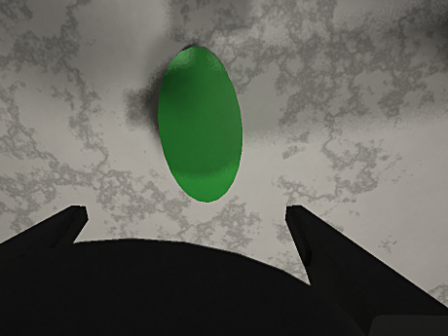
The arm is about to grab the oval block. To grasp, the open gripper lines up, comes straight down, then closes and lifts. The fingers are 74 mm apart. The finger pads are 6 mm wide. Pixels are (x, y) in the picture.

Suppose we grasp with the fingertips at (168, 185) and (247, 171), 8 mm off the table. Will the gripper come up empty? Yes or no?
Yes
